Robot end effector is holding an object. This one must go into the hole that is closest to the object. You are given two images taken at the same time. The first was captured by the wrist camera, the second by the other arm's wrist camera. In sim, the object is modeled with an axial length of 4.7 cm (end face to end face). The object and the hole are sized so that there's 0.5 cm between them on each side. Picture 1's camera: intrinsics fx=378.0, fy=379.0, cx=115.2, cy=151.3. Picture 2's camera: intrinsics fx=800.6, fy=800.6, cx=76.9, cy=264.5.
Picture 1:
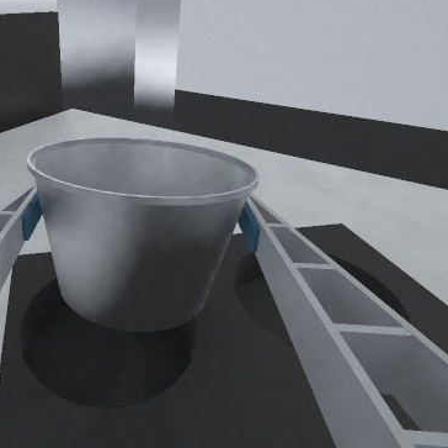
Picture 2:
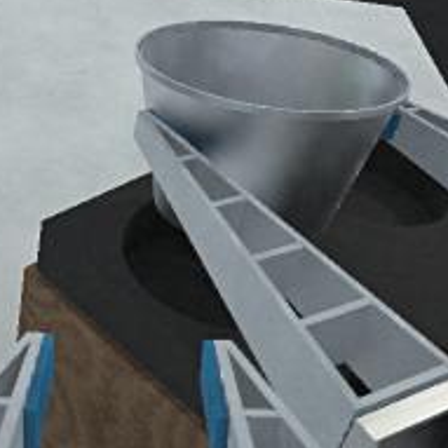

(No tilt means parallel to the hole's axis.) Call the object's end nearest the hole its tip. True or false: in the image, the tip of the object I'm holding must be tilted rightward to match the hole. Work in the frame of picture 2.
False

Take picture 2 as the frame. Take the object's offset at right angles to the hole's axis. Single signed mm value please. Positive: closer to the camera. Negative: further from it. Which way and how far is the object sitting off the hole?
-10.9

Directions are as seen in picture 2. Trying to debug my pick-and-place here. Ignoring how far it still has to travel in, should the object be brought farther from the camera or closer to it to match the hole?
Closer

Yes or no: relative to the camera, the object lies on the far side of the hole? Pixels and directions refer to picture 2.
Yes

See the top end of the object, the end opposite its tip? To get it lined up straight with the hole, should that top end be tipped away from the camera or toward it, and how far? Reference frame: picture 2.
Toward the camera, 8 degrees.
